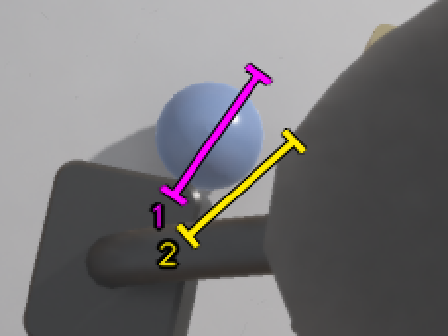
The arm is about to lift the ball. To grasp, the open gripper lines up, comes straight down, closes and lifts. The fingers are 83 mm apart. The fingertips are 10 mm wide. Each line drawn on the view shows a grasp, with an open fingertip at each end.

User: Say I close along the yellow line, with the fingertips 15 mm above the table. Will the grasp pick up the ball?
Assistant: No
